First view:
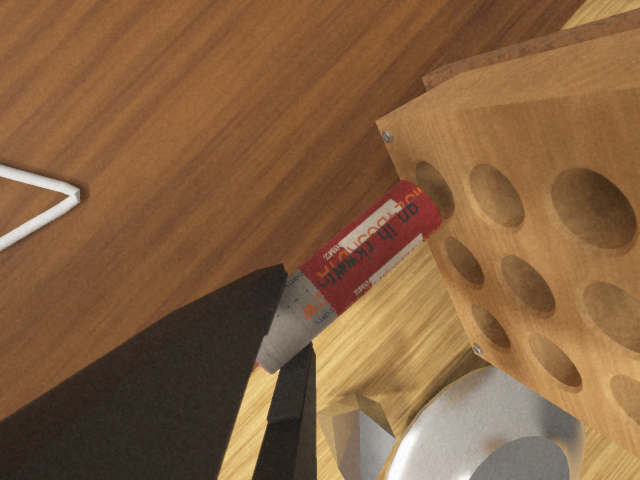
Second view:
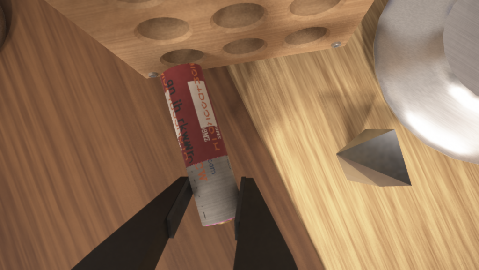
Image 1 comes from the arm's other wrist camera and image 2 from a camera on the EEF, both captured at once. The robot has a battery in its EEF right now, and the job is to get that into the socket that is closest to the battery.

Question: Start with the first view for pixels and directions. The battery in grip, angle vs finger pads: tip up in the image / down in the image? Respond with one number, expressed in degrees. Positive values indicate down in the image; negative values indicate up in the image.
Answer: -18
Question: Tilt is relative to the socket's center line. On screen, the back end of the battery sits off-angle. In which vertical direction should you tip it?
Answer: Up
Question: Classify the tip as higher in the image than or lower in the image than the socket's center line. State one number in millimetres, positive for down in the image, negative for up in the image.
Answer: 2
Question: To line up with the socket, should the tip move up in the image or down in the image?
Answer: Up
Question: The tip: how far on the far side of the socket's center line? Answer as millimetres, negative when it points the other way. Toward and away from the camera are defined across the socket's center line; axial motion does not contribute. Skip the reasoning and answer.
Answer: -6
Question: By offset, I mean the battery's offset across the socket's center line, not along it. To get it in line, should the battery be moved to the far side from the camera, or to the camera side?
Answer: To the far side from the camera, 6 mm.
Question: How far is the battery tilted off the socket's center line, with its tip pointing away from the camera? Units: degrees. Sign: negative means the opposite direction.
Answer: -4
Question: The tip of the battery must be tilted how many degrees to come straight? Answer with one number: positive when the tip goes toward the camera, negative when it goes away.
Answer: -4°
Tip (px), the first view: (420, 203)
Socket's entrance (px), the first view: (431, 189)
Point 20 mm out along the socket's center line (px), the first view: (380, 221)
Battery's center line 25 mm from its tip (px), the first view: (358, 257)
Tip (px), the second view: (180, 72)
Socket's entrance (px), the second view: (183, 58)
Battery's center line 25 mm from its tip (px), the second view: (196, 126)
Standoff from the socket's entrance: 8 mm
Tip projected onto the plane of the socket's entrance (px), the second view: (178, 53)
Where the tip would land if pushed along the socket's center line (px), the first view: (442, 189)
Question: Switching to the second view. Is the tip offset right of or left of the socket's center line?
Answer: Left
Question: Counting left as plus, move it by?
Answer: -2 mm
